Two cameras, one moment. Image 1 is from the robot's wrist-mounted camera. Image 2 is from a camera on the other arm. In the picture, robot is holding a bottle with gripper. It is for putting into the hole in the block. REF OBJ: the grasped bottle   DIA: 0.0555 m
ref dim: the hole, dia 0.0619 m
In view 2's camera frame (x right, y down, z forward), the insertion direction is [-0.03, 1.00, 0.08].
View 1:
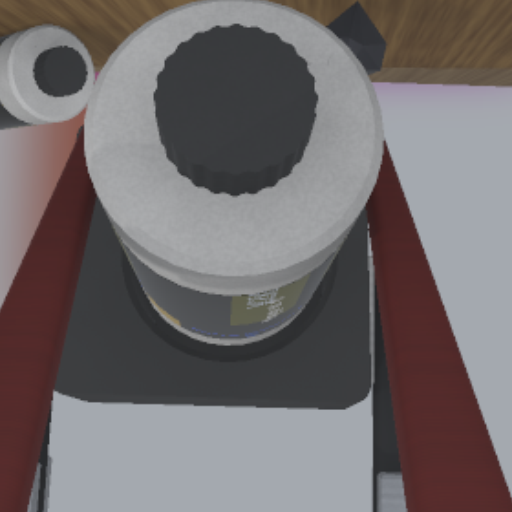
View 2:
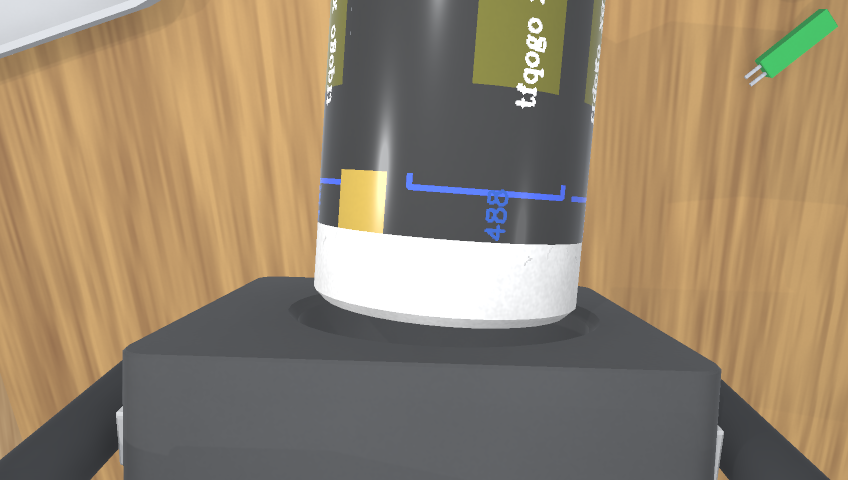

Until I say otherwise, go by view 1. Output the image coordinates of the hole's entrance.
(229, 250)

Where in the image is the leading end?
(229, 252)

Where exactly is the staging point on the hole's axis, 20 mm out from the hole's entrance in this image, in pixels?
(227, 234)

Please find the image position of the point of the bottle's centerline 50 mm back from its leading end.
(231, 205)

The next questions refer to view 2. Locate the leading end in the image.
(443, 300)

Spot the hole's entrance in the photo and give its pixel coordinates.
(443, 309)

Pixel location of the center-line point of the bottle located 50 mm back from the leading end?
(461, 65)

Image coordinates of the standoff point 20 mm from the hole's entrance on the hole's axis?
(446, 217)

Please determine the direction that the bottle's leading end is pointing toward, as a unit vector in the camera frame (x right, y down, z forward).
[-0.07, 0.99, 0.08]

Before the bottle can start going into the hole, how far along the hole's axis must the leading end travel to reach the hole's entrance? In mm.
2.1 mm

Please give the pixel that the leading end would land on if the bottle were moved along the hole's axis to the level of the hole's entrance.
(443, 309)

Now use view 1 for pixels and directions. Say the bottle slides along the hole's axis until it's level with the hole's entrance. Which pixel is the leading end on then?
(229, 253)

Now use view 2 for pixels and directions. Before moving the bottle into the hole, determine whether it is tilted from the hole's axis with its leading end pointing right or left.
Left
